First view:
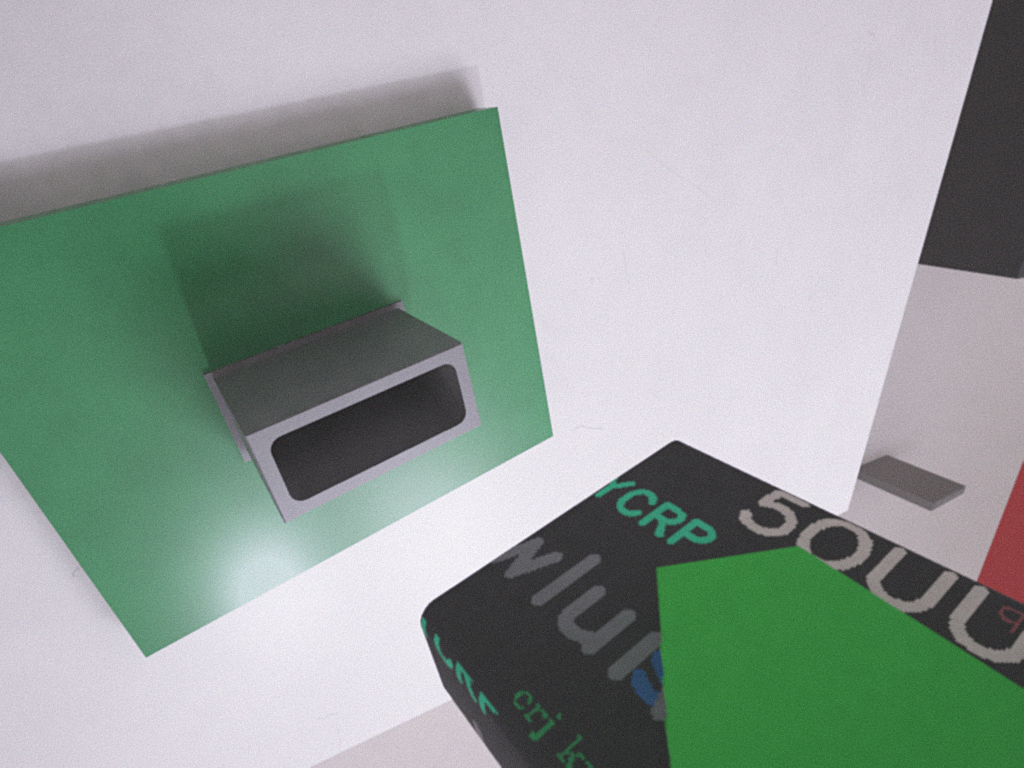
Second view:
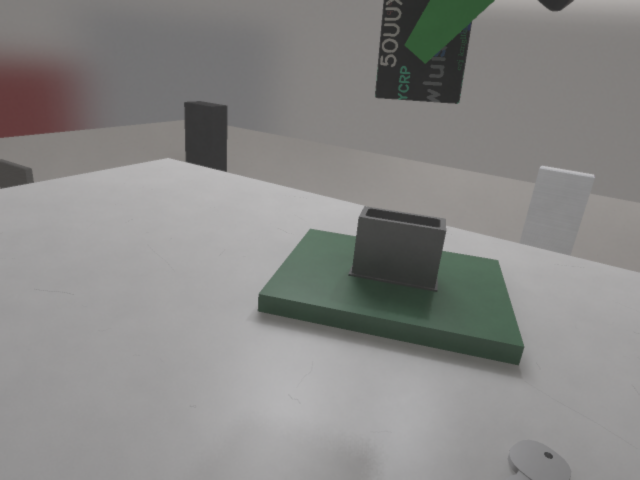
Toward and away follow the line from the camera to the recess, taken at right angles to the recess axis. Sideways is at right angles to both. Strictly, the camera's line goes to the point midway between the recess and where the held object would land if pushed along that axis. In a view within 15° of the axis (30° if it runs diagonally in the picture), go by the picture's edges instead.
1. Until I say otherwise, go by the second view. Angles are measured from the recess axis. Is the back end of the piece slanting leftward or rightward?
It slants leftward.

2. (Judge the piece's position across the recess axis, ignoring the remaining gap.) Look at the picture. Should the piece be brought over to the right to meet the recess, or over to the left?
right

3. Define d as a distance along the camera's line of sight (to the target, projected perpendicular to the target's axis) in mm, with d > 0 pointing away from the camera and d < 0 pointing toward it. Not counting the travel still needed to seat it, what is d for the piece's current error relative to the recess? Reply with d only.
-12.0

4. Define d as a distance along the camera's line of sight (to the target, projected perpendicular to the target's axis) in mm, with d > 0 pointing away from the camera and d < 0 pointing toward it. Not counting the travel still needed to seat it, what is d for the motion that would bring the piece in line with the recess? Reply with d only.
12.0
